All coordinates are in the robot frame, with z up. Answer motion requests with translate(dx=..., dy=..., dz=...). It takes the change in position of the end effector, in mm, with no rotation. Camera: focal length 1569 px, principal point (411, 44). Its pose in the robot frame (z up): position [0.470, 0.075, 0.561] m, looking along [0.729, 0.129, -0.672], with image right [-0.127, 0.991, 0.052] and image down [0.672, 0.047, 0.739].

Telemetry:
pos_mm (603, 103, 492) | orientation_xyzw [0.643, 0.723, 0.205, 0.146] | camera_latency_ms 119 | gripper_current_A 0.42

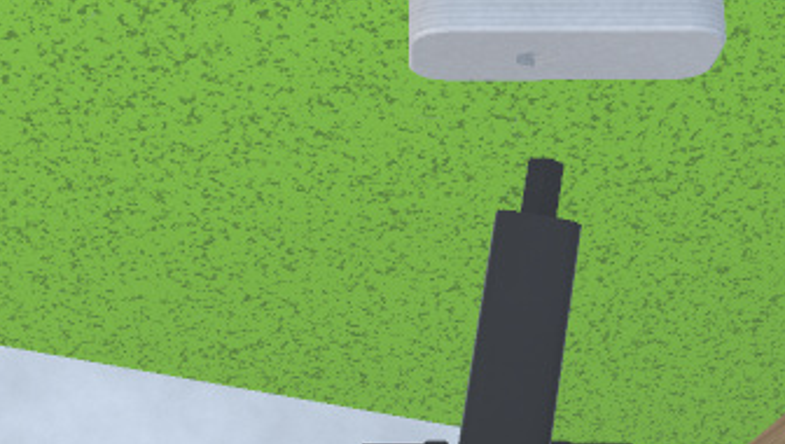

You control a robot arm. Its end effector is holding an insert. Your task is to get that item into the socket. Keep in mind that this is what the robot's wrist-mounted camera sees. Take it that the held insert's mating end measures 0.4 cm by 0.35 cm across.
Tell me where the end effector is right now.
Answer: (603, 103, 492)

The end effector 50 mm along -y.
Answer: translate(dx=0, dy=-50, dz=0)

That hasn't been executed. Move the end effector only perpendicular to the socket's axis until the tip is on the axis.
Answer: translate(dx=2, dy=0, dz=-1)
